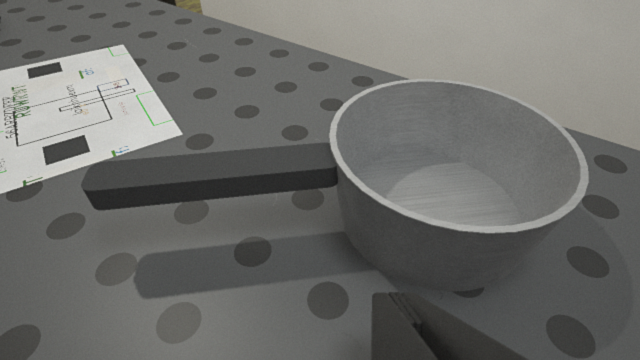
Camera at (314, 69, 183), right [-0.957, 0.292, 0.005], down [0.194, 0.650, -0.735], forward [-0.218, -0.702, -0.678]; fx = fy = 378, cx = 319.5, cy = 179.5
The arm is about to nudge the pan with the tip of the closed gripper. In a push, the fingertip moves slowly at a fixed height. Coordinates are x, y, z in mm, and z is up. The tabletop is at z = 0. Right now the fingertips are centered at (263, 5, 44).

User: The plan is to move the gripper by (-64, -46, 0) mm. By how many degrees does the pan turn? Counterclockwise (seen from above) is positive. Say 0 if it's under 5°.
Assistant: 21

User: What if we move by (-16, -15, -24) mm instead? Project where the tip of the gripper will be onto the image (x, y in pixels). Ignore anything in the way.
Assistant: (405, 295)

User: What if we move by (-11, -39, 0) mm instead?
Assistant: (379, 229)
